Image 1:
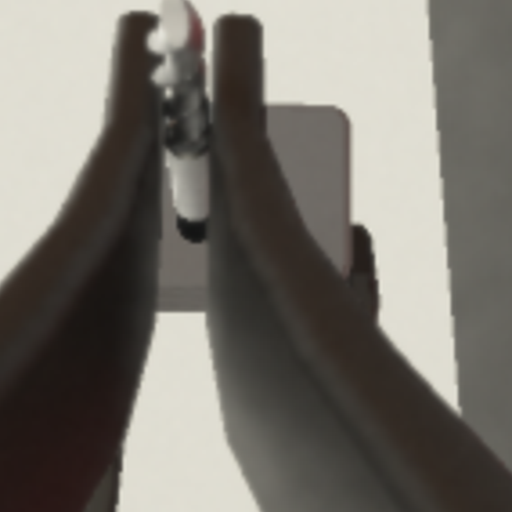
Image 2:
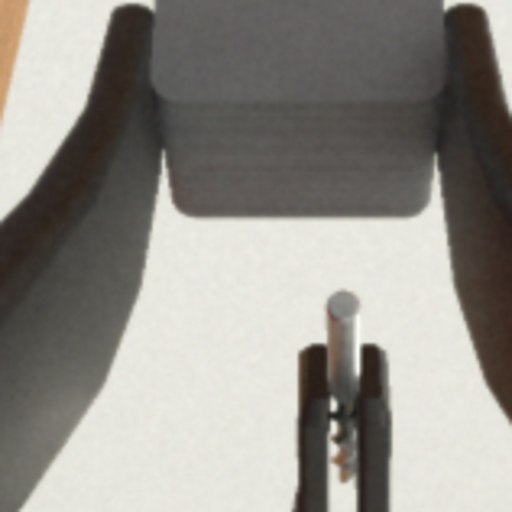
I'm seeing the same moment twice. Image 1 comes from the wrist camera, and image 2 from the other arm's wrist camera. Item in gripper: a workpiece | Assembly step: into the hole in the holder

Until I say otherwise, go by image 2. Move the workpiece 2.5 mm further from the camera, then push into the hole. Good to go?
Yes. It's already straight, so go ahead.

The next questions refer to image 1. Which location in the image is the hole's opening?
[197, 222]

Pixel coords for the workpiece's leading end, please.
[195, 200]

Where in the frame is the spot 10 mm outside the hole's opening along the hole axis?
[196, 202]

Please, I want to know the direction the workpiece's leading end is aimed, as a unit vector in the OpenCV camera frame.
[0.00, 0.23, 0.97]

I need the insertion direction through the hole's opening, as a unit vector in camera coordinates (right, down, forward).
[-0.01, 0.23, 0.97]

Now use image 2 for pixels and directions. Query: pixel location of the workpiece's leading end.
[343, 305]

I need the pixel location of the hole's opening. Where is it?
[346, 159]

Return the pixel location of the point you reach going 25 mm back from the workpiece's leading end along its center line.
[344, 395]

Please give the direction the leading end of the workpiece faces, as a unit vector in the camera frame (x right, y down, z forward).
[-0.01, -0.49, -0.87]

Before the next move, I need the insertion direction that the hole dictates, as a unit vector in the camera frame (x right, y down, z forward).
[0.00, -0.49, -0.87]

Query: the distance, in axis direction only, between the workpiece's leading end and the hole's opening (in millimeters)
24.7

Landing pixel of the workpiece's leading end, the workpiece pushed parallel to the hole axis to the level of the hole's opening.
[346, 188]

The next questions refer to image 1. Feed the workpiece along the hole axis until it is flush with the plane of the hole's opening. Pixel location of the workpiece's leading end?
[196, 251]
